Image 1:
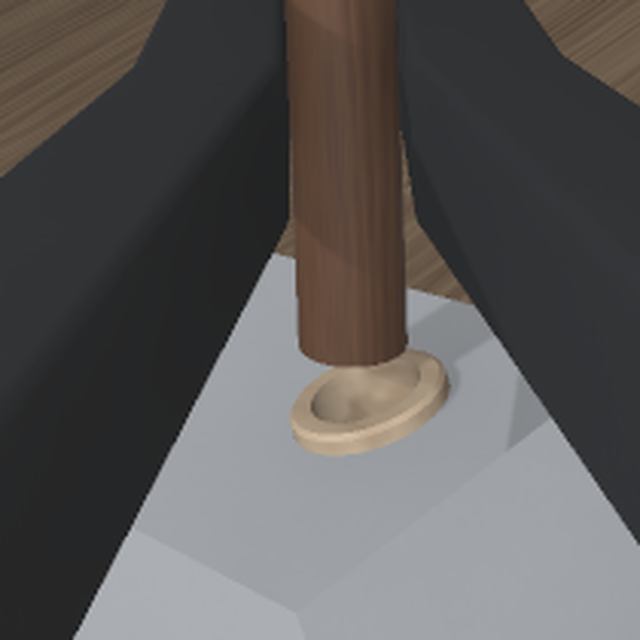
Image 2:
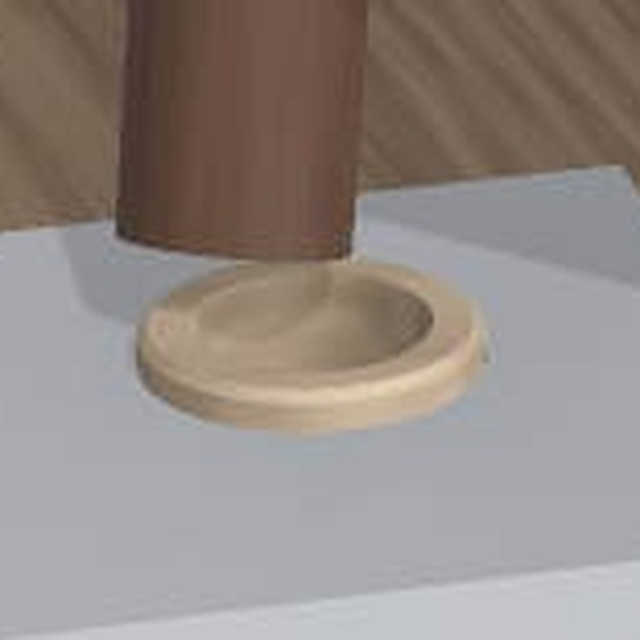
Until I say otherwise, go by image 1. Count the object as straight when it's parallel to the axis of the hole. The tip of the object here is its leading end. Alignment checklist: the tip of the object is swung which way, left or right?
left

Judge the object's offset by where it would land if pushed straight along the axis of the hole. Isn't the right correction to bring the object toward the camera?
Yes

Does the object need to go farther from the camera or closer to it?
Closer to the camera, by 3.0 mm.

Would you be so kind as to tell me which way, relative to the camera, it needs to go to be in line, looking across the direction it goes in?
Toward the camera
